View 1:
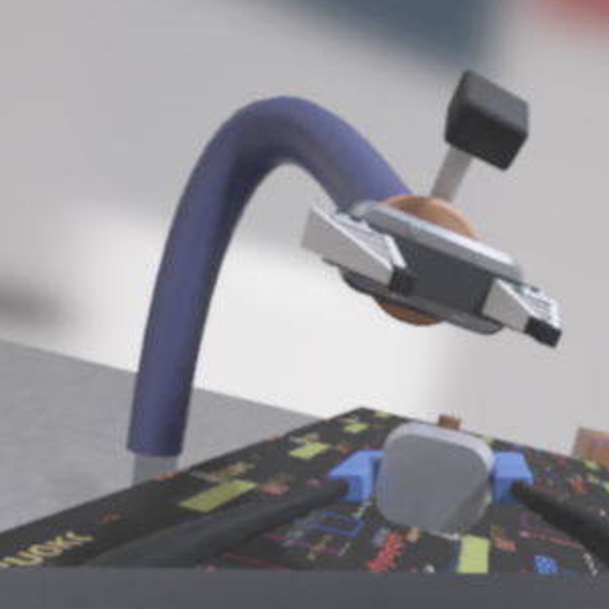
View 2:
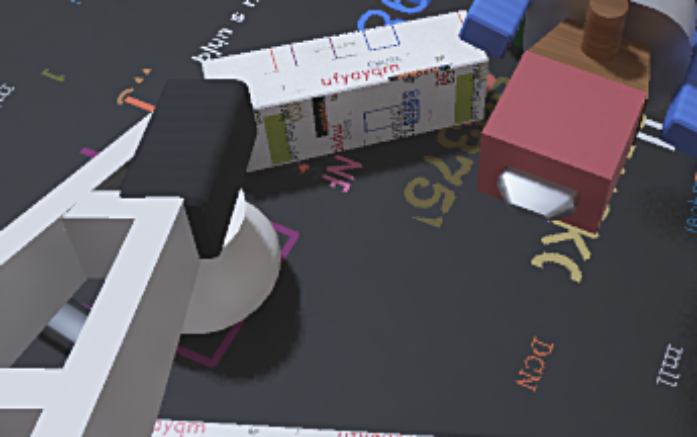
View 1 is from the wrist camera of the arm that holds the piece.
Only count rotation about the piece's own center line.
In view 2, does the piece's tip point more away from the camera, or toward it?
toward
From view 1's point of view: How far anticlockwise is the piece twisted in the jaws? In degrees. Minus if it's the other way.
-13
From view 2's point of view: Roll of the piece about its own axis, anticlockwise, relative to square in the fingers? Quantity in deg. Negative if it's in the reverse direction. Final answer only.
13
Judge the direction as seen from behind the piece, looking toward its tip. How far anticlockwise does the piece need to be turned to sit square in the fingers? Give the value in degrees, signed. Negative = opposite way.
13
